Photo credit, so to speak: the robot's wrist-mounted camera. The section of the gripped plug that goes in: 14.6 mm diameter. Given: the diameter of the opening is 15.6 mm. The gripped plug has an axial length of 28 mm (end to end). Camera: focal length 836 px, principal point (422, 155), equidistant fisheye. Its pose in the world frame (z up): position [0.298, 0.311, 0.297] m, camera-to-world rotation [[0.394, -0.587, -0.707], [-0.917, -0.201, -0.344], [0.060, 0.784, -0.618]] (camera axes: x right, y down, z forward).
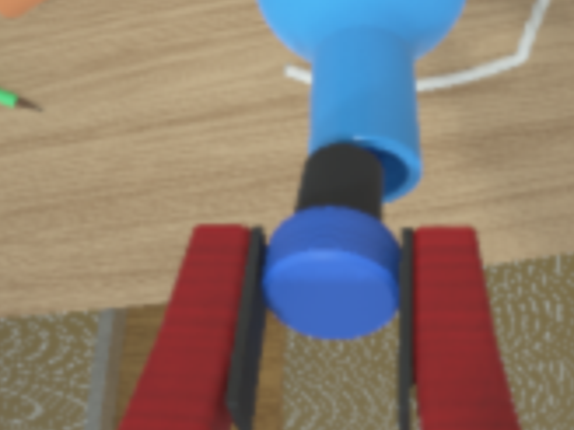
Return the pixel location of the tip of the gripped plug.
(343, 174)
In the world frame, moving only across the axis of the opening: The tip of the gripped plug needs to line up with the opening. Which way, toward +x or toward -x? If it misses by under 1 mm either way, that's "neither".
-x
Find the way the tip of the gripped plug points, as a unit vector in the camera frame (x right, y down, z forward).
[0.00, -0.65, 0.76]
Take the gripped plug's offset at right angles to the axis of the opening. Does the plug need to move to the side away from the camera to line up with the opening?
Yes
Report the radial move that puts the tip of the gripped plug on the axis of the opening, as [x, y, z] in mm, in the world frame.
[-3.6, -5.4, 0.0]
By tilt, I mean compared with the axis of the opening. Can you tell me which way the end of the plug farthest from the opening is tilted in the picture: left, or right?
Left
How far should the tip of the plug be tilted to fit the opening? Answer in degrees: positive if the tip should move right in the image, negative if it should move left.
-4°
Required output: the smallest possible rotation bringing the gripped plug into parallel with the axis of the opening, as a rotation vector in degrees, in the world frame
[7, -9, 0]
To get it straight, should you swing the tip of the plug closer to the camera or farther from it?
closer
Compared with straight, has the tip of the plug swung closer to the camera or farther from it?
farther
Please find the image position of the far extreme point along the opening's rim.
(365, 200)
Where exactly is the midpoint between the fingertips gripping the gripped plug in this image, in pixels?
(334, 247)
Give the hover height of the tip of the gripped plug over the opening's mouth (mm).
3.8 mm
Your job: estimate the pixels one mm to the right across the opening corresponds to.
5.7
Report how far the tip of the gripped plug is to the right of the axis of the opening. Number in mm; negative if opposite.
-3.8
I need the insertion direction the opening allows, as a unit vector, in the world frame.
[0.00, 0.00, -1.00]
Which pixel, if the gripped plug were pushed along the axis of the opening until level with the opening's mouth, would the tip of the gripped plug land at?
(343, 156)
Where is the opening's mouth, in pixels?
(365, 174)
